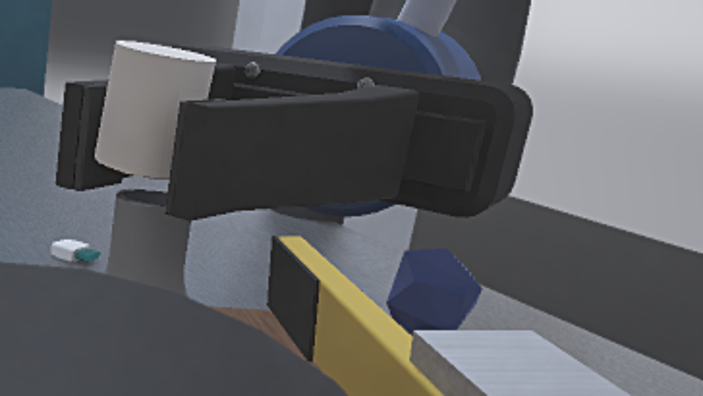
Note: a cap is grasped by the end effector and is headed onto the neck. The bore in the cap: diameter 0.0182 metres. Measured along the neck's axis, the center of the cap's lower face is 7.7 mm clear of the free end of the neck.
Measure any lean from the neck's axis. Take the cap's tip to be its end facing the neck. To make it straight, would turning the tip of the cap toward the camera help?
Yes
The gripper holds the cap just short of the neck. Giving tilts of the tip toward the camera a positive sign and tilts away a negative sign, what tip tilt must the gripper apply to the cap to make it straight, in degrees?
+2°
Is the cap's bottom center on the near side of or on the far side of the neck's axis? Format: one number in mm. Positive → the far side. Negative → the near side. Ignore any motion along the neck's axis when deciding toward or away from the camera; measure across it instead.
-5.6
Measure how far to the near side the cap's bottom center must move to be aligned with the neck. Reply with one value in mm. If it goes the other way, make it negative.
-5.6
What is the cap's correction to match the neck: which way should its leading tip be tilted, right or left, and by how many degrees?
Right, 4 degrees
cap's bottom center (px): (142, 165)
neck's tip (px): (155, 197)
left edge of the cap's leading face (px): (94, 156)
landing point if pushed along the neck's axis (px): (137, 200)
